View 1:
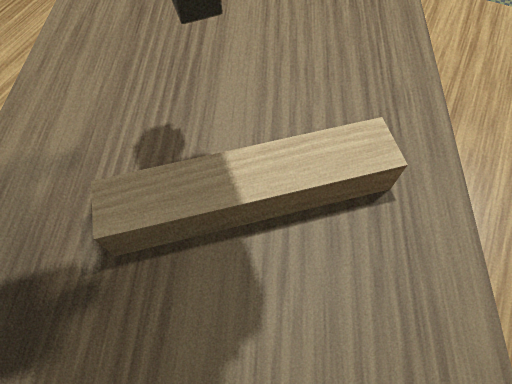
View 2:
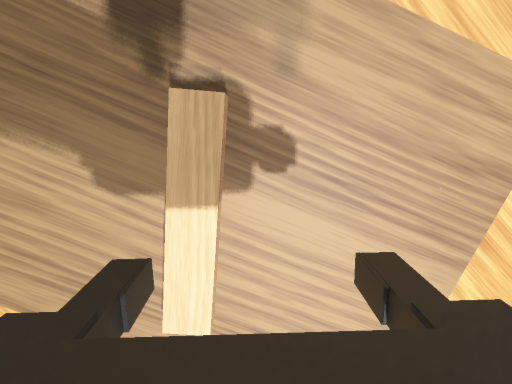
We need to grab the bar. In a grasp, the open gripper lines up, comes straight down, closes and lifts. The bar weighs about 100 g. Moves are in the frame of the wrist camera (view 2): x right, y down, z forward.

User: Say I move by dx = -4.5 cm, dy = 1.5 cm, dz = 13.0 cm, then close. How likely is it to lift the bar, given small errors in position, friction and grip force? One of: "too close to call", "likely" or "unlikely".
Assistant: likely

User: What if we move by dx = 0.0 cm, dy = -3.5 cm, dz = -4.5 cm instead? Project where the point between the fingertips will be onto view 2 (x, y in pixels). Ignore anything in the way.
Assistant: (253, 154)

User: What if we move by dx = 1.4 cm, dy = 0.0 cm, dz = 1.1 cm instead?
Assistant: (290, 263)

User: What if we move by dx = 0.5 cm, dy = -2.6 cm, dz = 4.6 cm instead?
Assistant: (264, 194)

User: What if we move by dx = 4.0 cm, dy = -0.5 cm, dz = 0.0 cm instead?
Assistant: (367, 254)

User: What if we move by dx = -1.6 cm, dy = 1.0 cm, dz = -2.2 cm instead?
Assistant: (195, 327)

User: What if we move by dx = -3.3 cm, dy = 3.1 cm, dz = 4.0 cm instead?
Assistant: (185, 314)

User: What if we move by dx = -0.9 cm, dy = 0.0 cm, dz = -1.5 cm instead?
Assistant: (223, 283)

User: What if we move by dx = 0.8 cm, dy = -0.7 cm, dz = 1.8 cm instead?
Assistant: (273, 241)
